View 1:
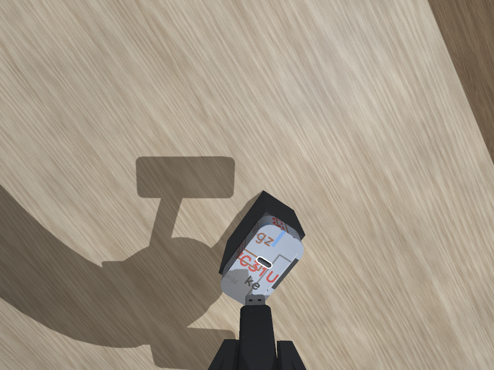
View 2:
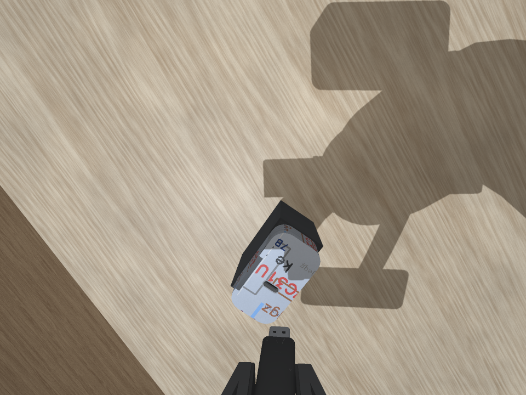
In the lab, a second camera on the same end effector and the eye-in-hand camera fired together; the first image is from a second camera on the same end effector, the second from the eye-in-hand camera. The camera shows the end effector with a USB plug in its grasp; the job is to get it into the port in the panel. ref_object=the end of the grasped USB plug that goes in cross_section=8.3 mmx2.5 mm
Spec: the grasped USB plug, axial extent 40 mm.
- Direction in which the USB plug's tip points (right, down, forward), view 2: [0.12, -0.17, 0.98]
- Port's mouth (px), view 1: (264, 262)
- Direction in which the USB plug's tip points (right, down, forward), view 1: [0.00, -0.25, 0.97]
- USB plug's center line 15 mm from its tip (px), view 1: (256, 327)
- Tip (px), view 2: (279, 328)
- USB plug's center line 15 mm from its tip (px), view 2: (277, 360)
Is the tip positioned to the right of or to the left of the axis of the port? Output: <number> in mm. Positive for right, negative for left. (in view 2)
4.9
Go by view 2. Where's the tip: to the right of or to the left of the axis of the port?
Right
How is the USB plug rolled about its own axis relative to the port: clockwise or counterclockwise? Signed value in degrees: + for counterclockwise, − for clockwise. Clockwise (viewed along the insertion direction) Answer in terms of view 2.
36
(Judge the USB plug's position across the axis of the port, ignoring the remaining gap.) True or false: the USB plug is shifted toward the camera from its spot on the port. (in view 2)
False
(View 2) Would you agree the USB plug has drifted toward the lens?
No
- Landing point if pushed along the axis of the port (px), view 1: (255, 260)
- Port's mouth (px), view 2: (270, 286)
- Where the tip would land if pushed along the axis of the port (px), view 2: (280, 289)
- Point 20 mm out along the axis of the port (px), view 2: (268, 313)
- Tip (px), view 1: (254, 296)
